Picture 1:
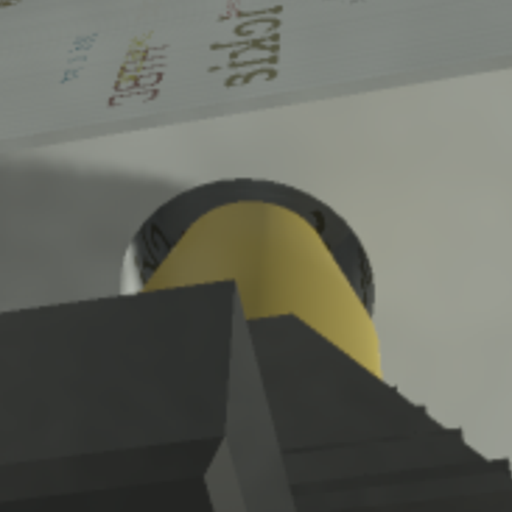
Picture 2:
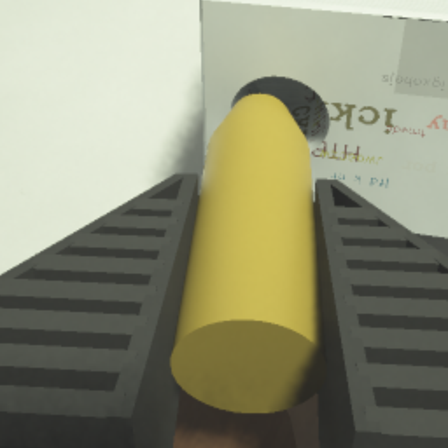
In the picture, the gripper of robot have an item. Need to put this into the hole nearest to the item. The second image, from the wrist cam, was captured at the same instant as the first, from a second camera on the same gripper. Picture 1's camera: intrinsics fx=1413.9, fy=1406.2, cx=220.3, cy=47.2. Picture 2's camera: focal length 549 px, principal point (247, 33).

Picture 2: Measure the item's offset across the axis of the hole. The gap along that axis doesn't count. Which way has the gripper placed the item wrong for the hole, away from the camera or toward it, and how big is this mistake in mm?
Toward the camera, 0.6 mm.

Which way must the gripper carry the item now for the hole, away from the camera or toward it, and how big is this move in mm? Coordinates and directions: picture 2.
Away from the camera, 0.6 mm.

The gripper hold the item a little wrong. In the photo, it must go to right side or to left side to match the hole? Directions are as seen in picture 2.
Right side

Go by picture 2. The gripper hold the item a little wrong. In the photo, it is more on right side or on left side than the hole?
Left side

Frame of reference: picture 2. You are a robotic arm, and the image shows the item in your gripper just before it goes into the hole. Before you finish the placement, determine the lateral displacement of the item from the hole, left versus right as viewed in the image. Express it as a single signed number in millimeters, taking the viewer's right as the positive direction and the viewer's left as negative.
-4.0 mm

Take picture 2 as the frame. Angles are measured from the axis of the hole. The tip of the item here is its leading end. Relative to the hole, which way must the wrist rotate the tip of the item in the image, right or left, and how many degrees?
Right, 8 degrees

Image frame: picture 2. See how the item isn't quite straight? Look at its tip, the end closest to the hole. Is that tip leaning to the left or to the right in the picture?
Left

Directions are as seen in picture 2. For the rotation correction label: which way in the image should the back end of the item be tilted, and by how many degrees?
Left, 8°
